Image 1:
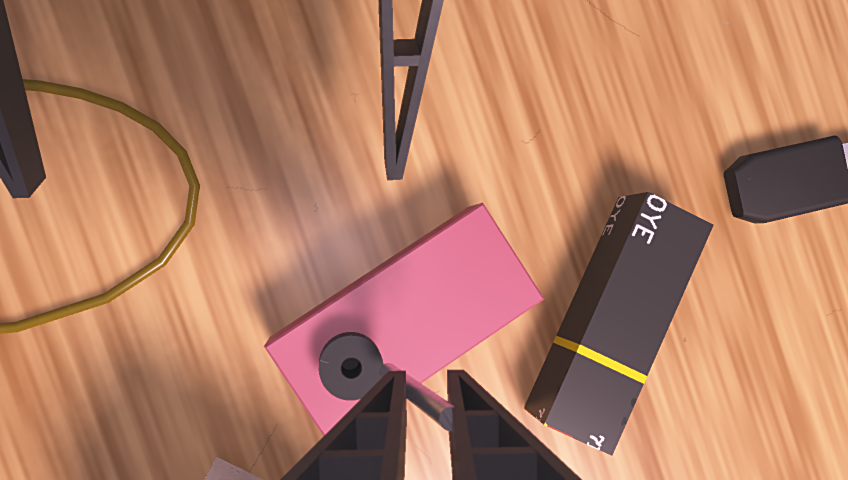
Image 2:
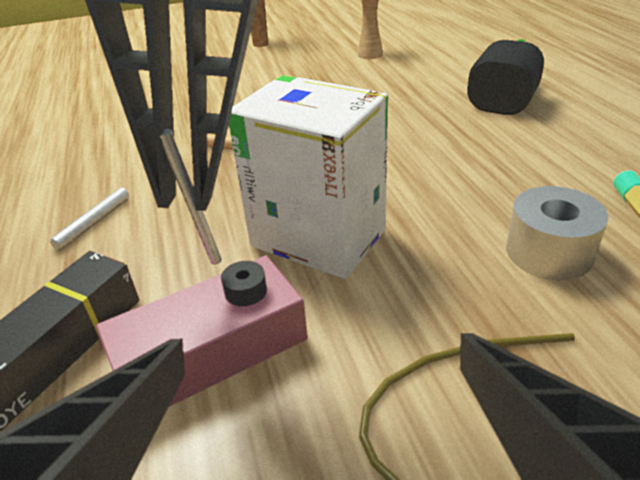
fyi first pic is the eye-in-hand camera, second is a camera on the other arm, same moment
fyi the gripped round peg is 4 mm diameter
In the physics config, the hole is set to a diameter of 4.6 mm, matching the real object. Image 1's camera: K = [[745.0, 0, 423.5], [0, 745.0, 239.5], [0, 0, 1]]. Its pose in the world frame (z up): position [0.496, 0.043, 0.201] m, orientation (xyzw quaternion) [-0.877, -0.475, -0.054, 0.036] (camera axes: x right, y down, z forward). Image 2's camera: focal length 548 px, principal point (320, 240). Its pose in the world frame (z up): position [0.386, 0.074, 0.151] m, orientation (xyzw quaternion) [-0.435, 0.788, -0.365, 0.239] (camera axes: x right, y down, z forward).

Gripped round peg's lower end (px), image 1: (387, 371)
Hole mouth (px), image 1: (351, 368)
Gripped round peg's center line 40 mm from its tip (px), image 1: (437, 408)
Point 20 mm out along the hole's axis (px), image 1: (354, 383)
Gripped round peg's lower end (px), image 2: (216, 261)
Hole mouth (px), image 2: (242, 274)
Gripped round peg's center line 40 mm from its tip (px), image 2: (174, 157)
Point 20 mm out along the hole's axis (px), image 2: (233, 227)
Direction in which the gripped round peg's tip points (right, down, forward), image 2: [0.19, 0.77, 0.61]
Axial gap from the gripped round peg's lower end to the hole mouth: 6 mm
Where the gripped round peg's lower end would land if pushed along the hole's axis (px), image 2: (219, 275)
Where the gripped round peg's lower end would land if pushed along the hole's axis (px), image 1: (385, 367)

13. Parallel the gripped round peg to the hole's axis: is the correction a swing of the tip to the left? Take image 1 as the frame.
No

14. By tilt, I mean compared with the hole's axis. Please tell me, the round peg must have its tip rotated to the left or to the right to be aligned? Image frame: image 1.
To the right.

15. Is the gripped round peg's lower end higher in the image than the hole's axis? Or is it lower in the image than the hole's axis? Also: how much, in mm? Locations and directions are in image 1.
0 mm

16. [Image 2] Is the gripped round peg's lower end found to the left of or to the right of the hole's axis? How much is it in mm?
Left, 8 mm
